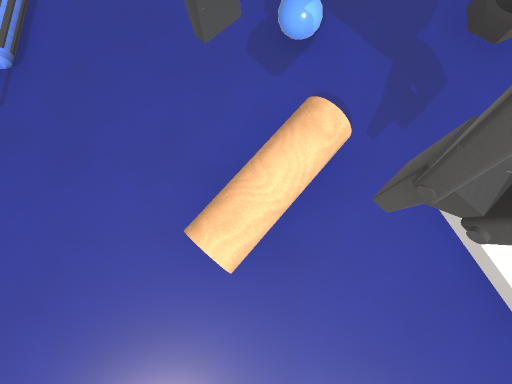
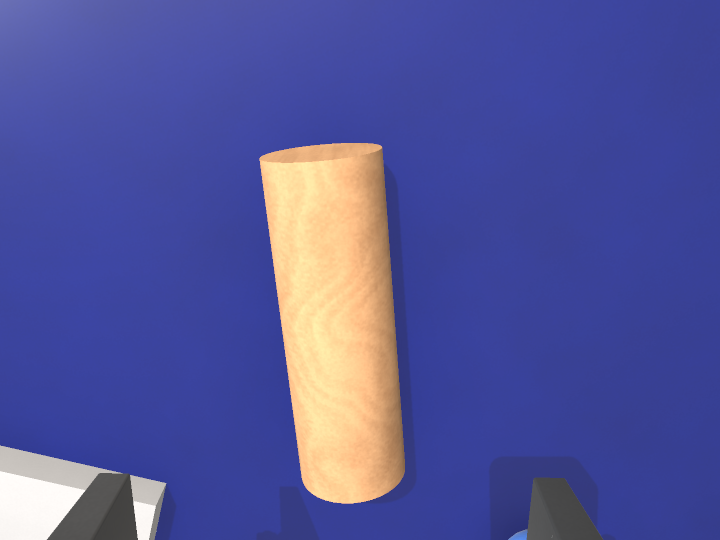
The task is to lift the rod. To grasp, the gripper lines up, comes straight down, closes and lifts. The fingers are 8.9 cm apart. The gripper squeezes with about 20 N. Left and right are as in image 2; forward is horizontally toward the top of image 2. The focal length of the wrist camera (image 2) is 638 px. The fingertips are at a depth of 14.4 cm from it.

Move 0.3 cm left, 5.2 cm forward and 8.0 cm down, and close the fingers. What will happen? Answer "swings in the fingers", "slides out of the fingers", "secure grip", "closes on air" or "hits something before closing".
secure grip

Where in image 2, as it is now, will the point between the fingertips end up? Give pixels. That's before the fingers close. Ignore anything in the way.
(330, 207)

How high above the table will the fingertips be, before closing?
1.8 cm
